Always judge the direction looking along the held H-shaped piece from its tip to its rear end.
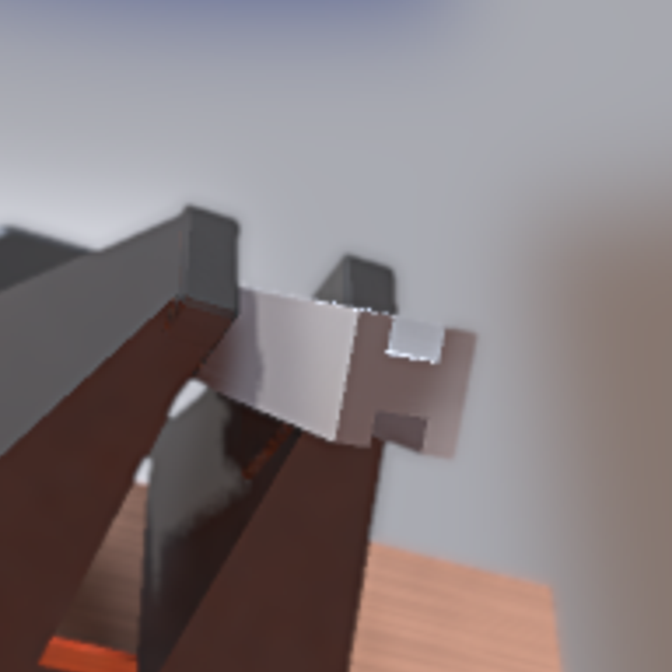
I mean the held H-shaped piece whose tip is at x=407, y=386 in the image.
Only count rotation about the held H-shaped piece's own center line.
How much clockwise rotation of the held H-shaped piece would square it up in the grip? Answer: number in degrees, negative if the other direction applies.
6.0
